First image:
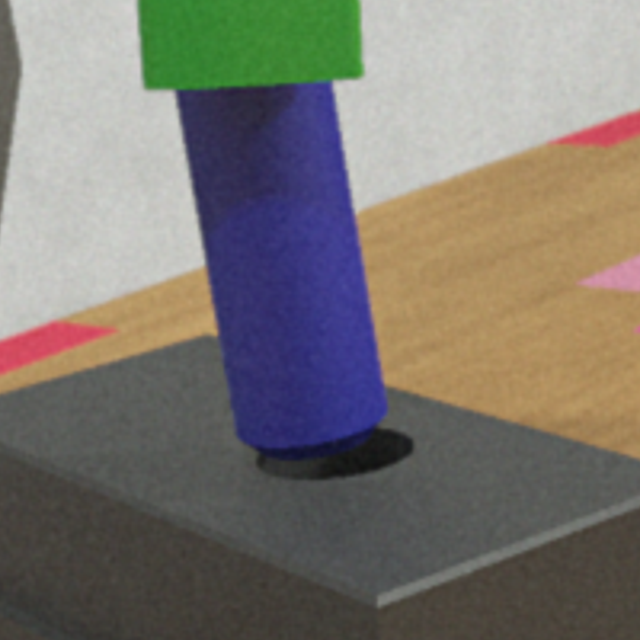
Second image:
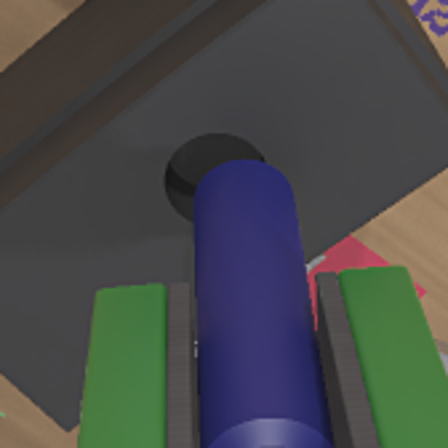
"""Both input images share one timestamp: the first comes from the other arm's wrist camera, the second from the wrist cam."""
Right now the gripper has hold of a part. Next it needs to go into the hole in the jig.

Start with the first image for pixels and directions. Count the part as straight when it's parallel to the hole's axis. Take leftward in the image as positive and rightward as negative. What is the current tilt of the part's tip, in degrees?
-3.3°
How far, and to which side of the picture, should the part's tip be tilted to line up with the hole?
3.3° to the left
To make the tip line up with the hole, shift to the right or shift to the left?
Right
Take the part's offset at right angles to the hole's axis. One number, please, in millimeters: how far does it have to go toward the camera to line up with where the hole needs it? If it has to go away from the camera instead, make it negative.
-4 mm
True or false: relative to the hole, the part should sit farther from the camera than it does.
True
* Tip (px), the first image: [315, 440]
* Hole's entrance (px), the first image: [335, 452]
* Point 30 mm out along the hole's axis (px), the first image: [301, 145]
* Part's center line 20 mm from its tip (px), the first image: [279, 235]
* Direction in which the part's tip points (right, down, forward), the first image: [0.16, 0.97, 0.20]
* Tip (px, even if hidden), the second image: [243, 197]
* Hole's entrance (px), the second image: [216, 181]
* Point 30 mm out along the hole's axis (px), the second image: [223, 284]
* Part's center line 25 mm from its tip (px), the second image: [252, 293]
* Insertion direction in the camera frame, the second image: [-0.04, -0.63, 0.78]
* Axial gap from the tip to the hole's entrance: 3 mm
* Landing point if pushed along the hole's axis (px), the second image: [242, 189]
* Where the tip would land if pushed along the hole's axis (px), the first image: [318, 466]
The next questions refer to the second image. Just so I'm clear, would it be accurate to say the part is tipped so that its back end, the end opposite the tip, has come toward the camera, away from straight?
No
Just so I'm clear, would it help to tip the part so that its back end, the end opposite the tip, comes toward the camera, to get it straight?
Yes
